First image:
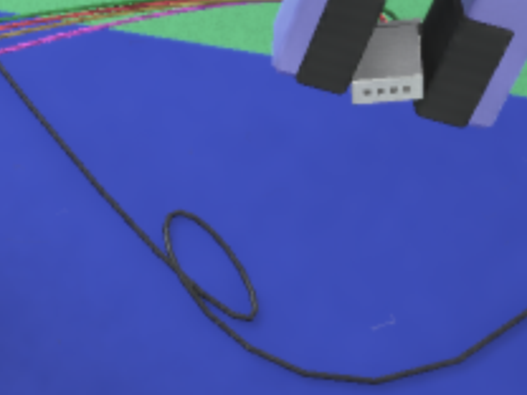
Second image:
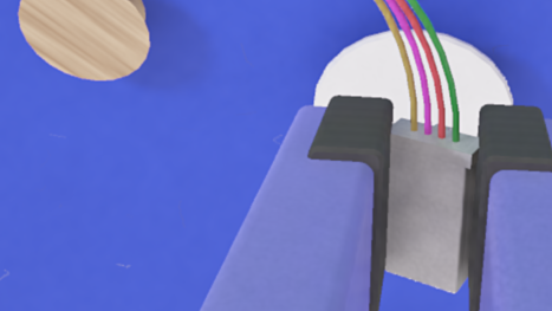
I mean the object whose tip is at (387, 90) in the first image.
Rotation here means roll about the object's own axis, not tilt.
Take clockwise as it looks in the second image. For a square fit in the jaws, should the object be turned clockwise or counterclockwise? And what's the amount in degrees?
counterclockwise, 24°
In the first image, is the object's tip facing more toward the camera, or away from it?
toward
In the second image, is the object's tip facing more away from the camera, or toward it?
away
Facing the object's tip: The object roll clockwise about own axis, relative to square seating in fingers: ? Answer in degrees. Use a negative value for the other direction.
-24
